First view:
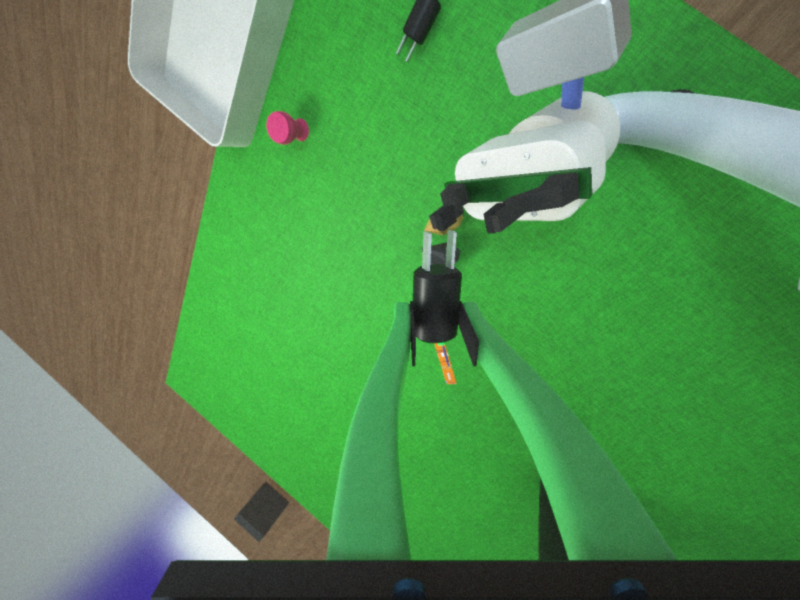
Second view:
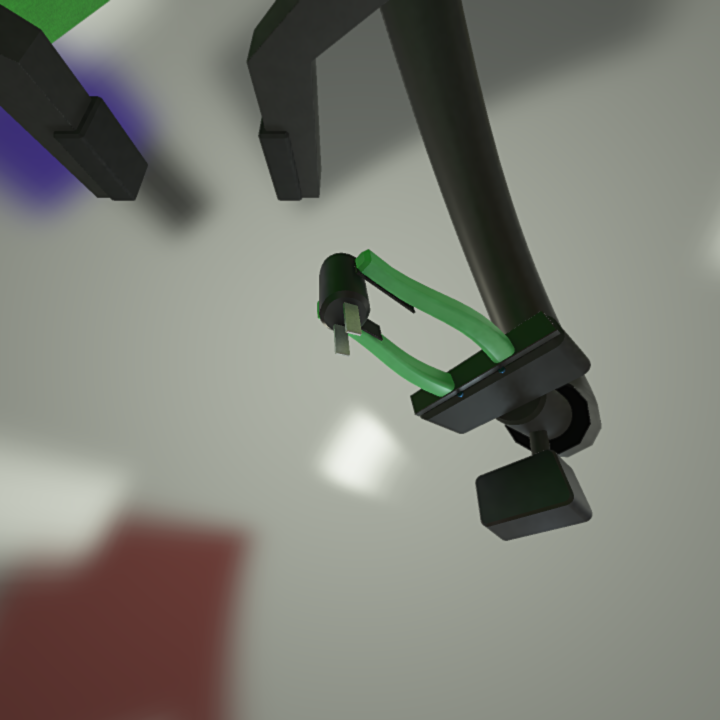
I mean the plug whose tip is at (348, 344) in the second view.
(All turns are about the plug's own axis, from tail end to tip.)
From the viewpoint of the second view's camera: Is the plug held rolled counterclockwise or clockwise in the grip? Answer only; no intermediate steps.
Counterclockwise
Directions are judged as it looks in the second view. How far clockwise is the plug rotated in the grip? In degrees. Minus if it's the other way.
-18
